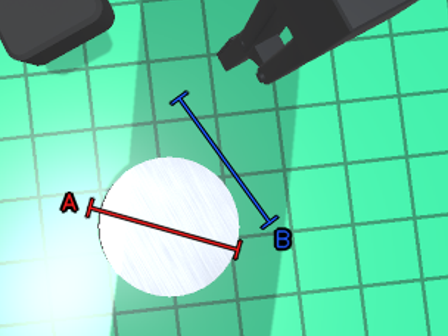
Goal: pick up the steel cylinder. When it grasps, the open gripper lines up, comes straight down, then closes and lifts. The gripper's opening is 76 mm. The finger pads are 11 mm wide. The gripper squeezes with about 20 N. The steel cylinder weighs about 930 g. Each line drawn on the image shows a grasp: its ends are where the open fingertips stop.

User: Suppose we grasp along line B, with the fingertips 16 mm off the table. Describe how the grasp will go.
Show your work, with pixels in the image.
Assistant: Open fingertips: (179, 98) and (269, 222)
Way in: clear.
Between the pads: nothing. They close 6 mm to the side of it.
Answer: The fingers miss it, and close on air.
